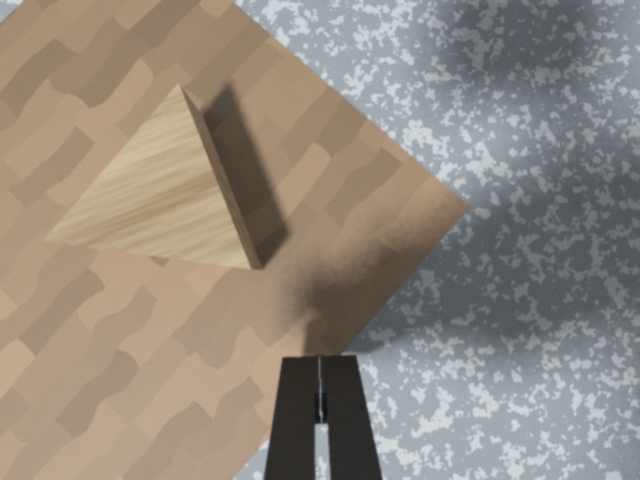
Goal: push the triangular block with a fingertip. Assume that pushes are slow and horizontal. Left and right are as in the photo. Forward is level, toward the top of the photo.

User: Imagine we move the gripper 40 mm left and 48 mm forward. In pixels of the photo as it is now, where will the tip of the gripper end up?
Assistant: (218, 244)

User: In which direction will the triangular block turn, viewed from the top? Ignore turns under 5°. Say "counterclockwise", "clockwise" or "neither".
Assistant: counterclockwise

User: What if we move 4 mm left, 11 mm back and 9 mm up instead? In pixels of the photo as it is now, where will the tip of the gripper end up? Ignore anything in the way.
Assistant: (307, 407)

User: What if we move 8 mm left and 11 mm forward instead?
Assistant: (297, 338)

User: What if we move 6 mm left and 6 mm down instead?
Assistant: (305, 364)
